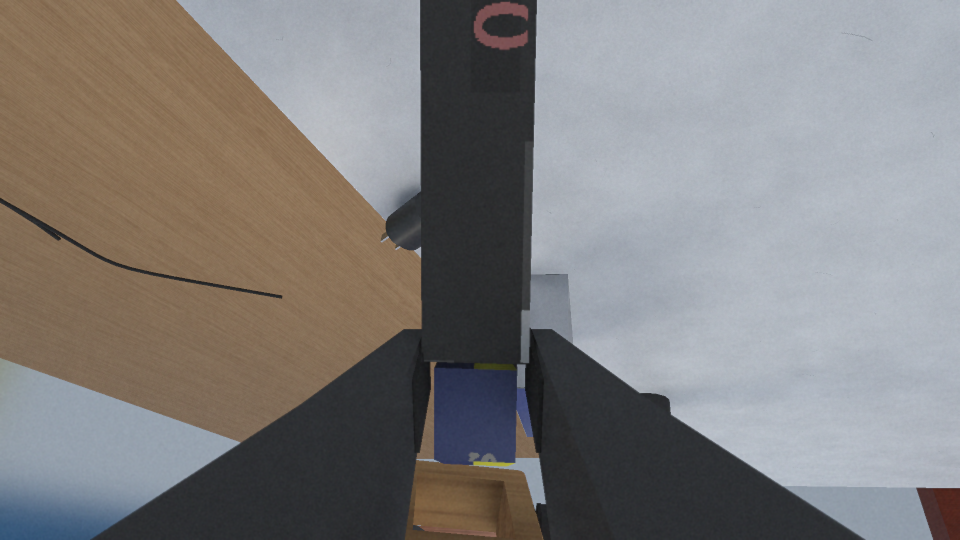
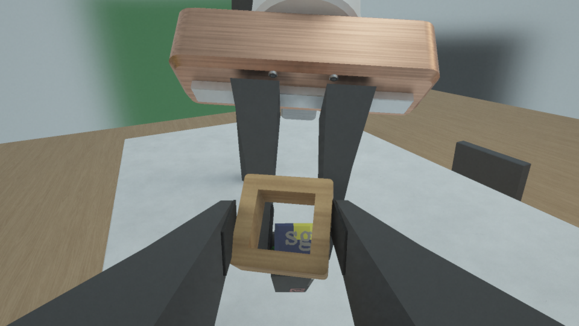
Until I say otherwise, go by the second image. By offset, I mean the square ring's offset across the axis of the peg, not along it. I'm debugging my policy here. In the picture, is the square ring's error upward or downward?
Upward
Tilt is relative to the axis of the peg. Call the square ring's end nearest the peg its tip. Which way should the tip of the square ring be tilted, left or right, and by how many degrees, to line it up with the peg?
Left, 8 degrees
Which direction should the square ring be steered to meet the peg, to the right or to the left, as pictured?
It should be steered to the right.
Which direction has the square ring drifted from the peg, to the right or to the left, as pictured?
It has drifted to the left.
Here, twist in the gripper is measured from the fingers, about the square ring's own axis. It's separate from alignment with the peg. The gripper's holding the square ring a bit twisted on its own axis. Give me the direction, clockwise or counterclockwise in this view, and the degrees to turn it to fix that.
Counterclockwise, 8°
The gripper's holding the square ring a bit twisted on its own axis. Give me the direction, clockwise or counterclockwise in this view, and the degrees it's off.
Clockwise, 8°
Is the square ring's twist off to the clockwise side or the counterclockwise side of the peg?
clockwise
